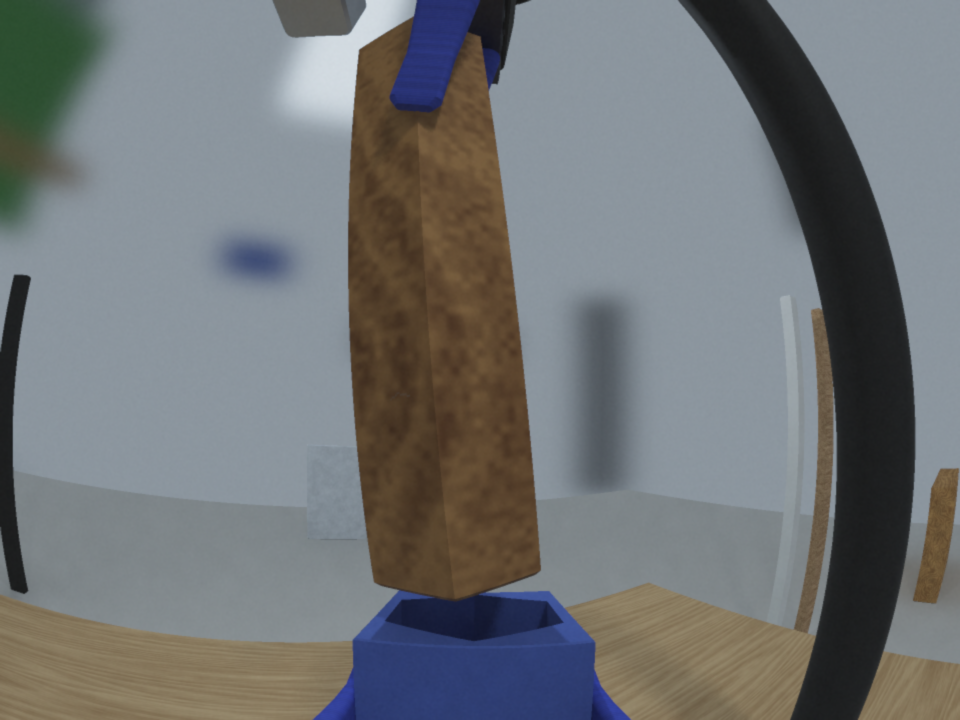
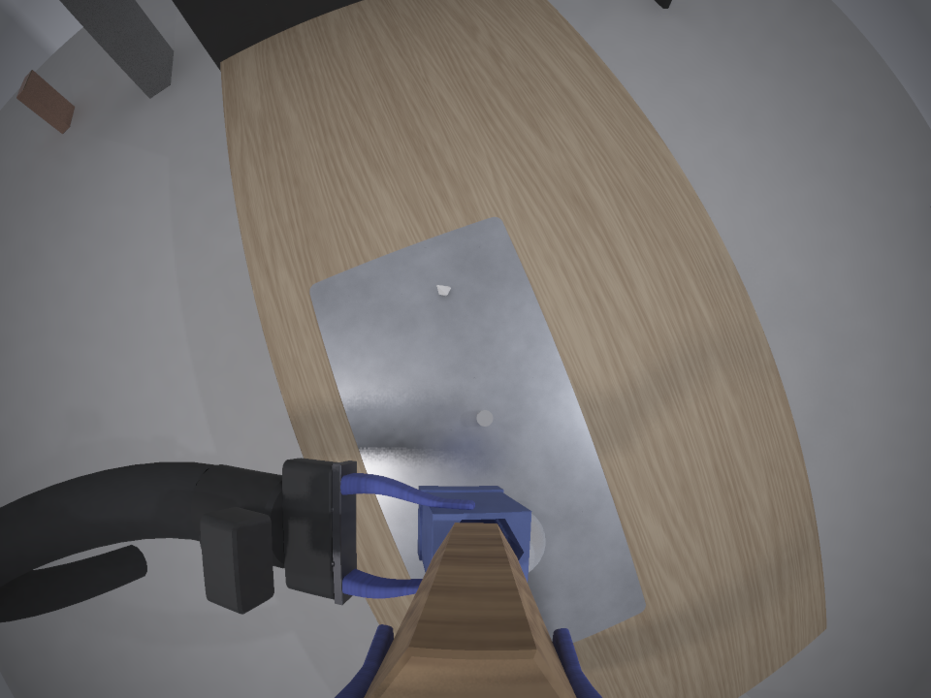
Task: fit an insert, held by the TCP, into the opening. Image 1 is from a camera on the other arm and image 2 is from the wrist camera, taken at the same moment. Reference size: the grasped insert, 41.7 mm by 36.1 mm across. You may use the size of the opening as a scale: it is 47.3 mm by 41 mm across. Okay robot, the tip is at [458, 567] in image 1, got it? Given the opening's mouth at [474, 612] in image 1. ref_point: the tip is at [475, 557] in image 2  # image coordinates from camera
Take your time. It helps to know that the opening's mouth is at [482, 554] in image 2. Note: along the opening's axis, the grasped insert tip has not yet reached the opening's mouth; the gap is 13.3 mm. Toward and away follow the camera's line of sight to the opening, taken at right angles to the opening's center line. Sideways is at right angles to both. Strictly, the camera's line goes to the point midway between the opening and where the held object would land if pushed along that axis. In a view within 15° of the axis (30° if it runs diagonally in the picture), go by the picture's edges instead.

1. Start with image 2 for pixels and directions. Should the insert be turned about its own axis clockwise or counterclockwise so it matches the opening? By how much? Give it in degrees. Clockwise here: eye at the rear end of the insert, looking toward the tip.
0°
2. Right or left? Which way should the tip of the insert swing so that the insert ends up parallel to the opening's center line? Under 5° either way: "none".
Left
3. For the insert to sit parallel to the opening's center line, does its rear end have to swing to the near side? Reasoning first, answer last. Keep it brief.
Tip at [475, 557]
50 mm back along its center line: [474, 586]
If it were straight, that would be at [501, 597]
The difference has a component of 22.1 px to the near side
At about 2.19 px/mm, that's 22.1 / 2.19 = 10.1 mm
Its rear end leans asin(10.1 / 50) = 12° that way, so its tip points to the far side
=> No
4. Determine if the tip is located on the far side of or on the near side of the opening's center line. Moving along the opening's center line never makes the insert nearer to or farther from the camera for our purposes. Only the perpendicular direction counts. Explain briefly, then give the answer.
Image 2: tip at [475, 557], opening at [482, 554]
Image 1: tip at [458, 567], opening at [474, 612]
Let g be the gap along the axis, d the offset away from image 2's camera, and s the offset to the right in image 2
s ≈ -3.6 mm
In image 2 it looks -1.1 mm out along the axis: 0.4 g + 0.92 d + 0.02 s = -1.1
In image 1 it looks 11.1 mm out along the axis: 0.97 g + 0.14 d + 0.22 s = 11.1
Solving: g = 13.3 mm, d = -6.9 mm
=> Near side
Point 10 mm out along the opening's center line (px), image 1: [474, 576]
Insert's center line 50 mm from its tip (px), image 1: [438, 357]
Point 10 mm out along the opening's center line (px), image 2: [486, 561]
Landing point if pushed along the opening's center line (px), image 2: [470, 548]
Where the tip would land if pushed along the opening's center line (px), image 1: [458, 619]
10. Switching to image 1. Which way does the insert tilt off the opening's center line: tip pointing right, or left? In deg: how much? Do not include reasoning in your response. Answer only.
Right, 6°
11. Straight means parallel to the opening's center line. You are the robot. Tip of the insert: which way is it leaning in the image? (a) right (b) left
a
